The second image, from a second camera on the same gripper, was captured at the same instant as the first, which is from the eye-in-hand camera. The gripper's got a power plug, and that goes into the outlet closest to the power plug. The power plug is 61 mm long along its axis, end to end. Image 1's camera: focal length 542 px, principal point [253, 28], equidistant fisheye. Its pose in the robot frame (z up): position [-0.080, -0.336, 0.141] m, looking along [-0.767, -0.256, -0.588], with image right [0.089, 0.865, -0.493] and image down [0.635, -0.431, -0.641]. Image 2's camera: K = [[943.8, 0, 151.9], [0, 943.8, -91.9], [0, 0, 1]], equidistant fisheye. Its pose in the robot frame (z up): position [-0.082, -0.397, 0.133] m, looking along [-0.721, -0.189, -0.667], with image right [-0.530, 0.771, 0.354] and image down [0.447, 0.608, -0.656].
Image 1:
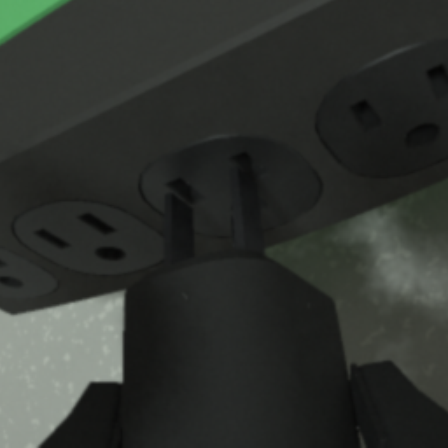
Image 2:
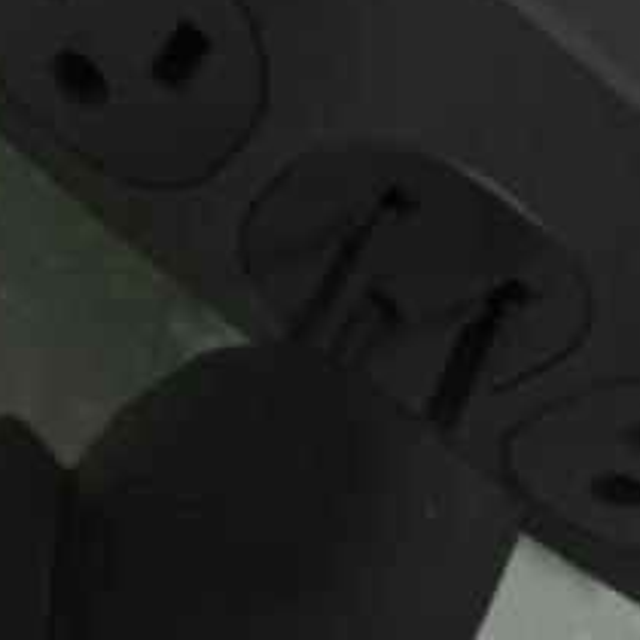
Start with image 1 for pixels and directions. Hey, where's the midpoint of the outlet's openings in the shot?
[232, 193]

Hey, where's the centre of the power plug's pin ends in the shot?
[226, 201]

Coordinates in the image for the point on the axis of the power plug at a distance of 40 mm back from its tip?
[246, 435]

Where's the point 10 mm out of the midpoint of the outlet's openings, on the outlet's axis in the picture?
[236, 242]

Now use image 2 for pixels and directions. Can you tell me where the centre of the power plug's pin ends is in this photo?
[398, 295]

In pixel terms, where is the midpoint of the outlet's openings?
[404, 286]

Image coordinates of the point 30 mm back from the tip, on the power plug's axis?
[221, 603]

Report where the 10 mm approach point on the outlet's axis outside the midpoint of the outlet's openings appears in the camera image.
[357, 375]

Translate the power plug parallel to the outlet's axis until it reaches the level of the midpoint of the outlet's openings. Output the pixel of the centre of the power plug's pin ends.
[408, 277]

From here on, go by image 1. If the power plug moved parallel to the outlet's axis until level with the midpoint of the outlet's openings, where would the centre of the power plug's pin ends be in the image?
[225, 190]

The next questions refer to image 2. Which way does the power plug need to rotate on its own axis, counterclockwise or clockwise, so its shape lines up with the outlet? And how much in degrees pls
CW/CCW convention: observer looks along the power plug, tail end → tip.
0.0 degrees

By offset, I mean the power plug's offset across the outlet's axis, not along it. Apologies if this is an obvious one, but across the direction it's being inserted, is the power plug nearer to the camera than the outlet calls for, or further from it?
nearer

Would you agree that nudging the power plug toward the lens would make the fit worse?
Yes

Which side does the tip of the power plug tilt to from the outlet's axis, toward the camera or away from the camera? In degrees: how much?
toward, 0.1 degrees
